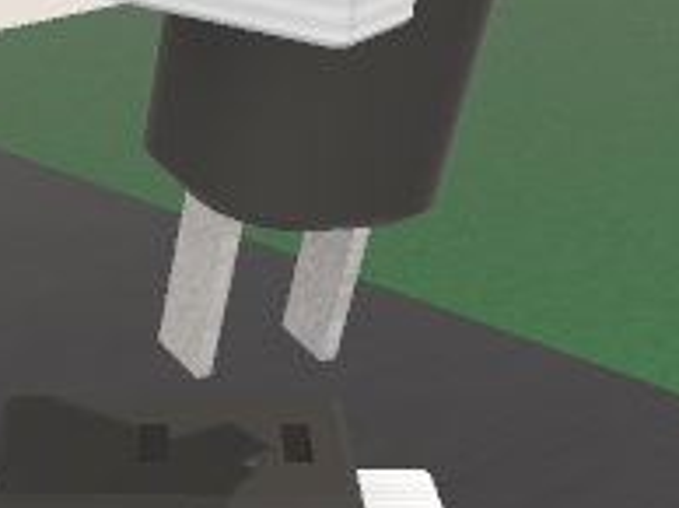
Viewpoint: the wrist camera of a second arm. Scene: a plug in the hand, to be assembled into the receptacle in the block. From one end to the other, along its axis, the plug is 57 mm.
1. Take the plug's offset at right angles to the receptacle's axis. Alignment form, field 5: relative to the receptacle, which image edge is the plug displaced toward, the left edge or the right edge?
Right edge

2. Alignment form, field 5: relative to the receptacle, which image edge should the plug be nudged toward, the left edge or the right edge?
Left edge

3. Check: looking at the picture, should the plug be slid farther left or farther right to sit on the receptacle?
Farther left

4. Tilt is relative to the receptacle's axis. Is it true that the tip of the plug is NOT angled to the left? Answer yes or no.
no

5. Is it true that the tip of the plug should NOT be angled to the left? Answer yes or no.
yes

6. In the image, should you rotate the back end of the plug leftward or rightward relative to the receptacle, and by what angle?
Leftward, 10°

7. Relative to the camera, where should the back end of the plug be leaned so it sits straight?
Away from the camera

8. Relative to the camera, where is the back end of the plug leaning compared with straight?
Toward the camera

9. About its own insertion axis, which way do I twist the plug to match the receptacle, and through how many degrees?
Clockwise, through 29 degrees.
